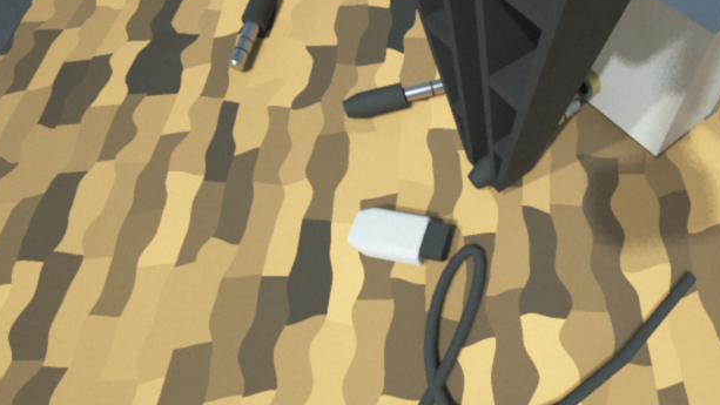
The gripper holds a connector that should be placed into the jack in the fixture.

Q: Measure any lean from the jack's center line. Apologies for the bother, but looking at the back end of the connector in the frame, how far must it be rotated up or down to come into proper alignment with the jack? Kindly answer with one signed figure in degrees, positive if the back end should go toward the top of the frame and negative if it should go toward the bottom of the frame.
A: +2.4°
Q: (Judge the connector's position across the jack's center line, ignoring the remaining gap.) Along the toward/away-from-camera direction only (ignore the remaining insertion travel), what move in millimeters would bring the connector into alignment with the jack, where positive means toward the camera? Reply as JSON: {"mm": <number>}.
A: {"mm": 5.1}
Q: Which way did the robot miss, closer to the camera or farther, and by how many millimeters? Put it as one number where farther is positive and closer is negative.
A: +5.1 mm
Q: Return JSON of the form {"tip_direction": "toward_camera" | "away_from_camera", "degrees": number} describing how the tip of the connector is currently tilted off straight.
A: {"tip_direction": "toward_camera", "degrees": 3.0}
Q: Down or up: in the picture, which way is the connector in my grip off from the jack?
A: down
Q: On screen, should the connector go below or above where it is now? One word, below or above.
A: above
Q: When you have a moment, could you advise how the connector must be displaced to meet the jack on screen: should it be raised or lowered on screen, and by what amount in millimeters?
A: Raised, 3.6 mm
